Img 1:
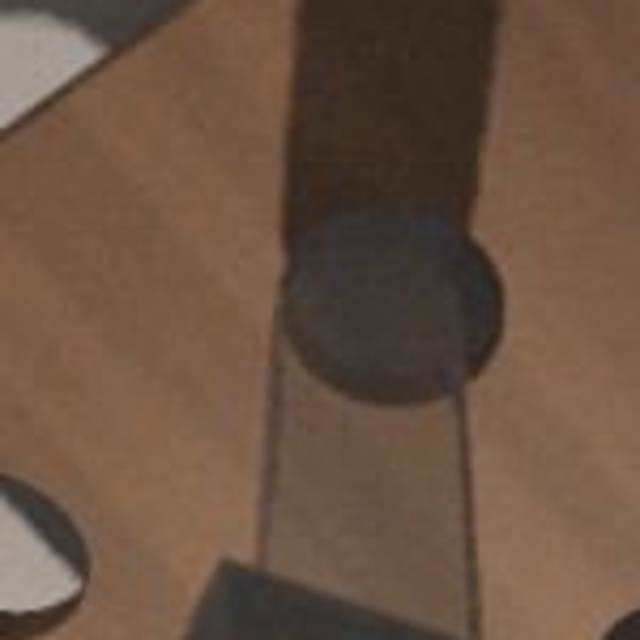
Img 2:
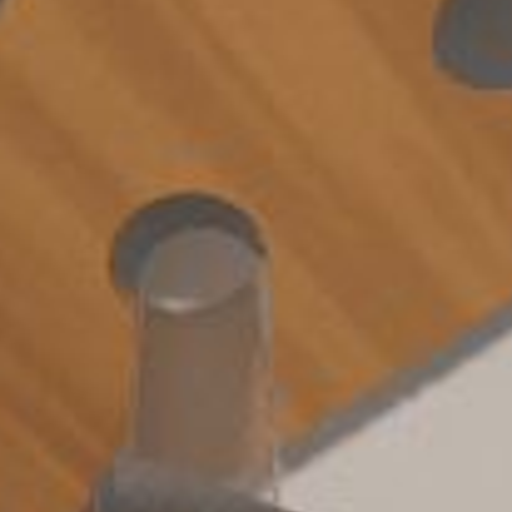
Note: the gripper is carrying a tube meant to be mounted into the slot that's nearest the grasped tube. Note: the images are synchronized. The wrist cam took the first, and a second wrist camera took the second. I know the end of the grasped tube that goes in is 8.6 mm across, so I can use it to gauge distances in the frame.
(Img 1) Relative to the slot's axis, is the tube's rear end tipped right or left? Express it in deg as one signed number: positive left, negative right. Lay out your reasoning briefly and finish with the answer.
Tip at (367, 317)
20 mm back along its center line: (366, 578)
If it were straight, that would be at (315, 568)
The difference has a component of 51.7 px right
At about 26.22 px/mm, that's 51.7 / 26.22 = 2.0 mm
Its rear end leans asin(2.0 / 20) = 6° that way, so its tip points left
Answer: -6
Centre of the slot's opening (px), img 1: (391, 308)
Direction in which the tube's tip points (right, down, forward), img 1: [0.01, -0.58, 0.81]
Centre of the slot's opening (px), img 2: (187, 263)
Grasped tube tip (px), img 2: (203, 281)
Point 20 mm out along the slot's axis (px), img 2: (216, 441)
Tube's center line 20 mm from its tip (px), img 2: (201, 460)
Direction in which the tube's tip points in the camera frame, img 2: [0.01, -0.58, 0.81]
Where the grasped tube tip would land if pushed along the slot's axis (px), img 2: (201, 268)
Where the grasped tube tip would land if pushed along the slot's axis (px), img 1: (371, 299)

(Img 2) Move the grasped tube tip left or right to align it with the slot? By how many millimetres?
Left, 0.9 mm

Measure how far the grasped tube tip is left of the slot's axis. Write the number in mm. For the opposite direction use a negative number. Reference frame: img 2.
-0.9
